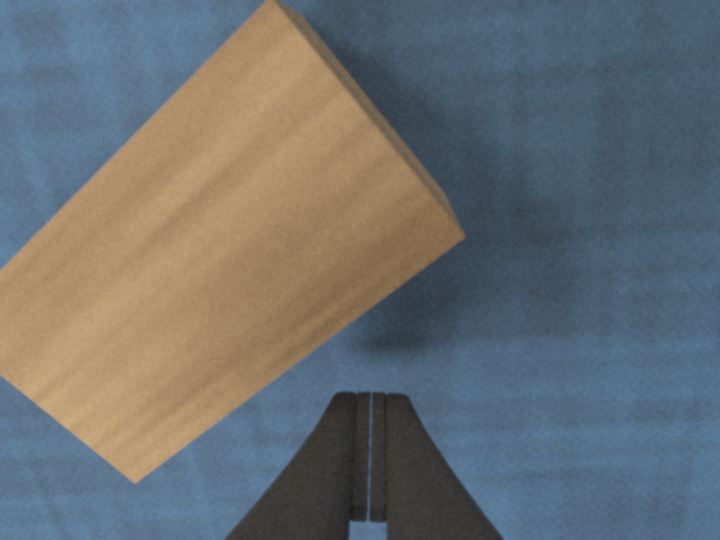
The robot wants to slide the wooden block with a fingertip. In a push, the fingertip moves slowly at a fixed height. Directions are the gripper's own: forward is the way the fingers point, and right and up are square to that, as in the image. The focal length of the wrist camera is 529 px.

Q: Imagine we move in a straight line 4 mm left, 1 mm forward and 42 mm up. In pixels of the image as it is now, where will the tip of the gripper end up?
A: (352, 170)

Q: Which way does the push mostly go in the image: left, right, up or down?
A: up

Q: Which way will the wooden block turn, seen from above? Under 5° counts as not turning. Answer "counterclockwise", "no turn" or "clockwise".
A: counterclockwise
